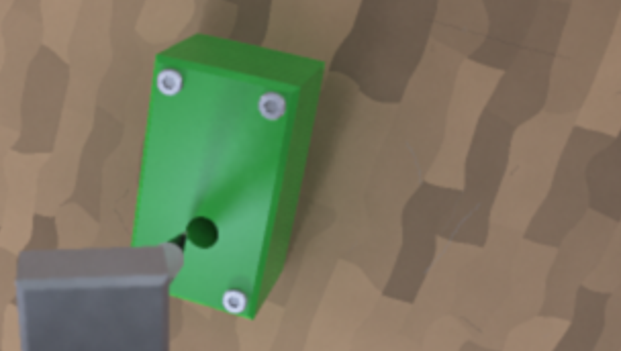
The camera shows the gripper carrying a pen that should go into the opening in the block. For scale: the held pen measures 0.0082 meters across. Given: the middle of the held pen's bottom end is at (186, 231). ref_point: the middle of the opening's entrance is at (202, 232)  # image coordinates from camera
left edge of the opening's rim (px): (185, 229)
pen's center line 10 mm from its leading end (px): (176, 246)
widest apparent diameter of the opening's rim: 35 px
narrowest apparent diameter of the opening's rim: 30 px
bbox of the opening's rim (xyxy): [185, 216, 218, 248]
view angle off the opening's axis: 27°
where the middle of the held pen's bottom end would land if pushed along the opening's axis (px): (187, 231)

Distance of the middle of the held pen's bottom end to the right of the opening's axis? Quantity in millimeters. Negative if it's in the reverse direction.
-4.2

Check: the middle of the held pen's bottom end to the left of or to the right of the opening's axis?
left
